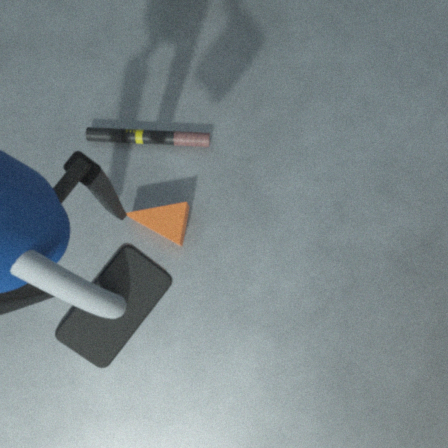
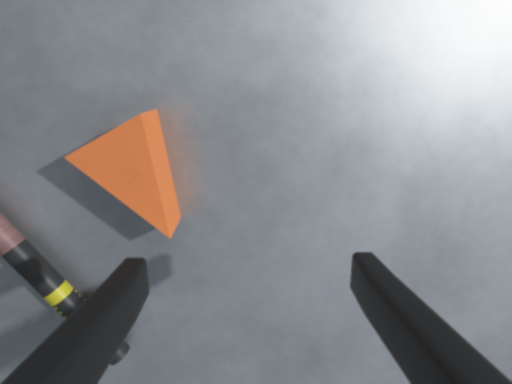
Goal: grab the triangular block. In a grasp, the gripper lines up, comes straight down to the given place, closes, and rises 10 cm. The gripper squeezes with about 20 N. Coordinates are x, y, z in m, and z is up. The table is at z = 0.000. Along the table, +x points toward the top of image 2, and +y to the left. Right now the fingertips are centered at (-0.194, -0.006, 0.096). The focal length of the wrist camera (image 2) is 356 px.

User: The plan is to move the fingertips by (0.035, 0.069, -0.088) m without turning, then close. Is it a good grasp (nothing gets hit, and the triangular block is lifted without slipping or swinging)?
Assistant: Yes
